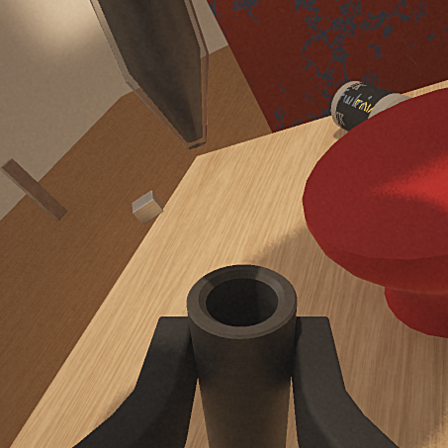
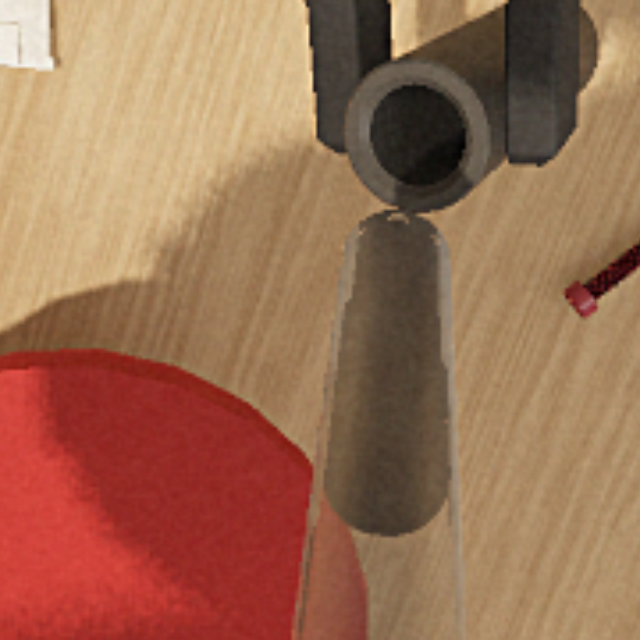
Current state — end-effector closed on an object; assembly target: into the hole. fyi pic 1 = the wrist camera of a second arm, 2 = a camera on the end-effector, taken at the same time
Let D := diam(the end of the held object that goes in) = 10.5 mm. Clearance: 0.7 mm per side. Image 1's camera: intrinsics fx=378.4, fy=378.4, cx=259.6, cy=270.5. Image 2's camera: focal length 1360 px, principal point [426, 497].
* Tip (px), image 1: [197, 145]
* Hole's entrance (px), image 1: [241, 295]
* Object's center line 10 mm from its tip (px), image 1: [165, 63]
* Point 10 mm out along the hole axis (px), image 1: [239, 243]
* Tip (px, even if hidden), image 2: [397, 225]
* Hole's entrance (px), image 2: [414, 138]
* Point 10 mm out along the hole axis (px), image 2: [387, 156]
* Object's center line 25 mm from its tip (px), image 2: [393, 331]
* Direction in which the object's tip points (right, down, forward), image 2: [0.00, -0.54, 0.84]
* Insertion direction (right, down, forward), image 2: [0.29, -0.43, 0.85]
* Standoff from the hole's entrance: 23.0 mm
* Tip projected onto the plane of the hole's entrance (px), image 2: [459, 174]
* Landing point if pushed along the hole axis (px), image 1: [210, 280]

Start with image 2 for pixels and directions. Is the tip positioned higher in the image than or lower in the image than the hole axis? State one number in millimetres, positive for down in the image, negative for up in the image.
3.8

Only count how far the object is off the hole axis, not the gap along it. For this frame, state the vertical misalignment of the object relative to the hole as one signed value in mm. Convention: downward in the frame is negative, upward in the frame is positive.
-3.8 mm

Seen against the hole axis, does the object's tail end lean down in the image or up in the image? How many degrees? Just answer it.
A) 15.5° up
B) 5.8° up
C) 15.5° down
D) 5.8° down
D

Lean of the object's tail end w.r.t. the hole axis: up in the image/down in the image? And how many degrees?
5.8° down

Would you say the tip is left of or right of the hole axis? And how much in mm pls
5.5 mm right

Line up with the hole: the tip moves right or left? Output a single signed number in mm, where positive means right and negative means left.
-5.5

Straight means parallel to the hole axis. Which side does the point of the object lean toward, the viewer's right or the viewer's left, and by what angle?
The viewer's left, 17.1°

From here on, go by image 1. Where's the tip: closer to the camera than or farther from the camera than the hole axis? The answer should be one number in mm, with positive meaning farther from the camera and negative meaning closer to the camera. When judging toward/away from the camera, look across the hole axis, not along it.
4.5

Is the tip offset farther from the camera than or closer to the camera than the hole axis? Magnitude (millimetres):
4.5 mm farther

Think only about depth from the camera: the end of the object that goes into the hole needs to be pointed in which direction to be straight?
Away from the camera

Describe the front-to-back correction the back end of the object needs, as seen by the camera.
Leaning toward the camera
